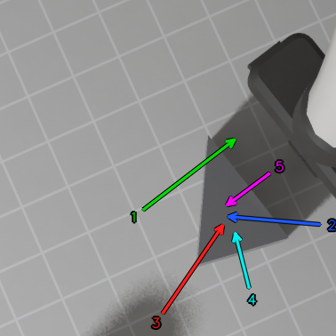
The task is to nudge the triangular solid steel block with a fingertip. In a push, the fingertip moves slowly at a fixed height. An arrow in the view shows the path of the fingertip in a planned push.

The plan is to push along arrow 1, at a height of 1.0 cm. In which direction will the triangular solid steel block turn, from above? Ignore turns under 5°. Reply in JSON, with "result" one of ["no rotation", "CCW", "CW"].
{"result": "CW"}
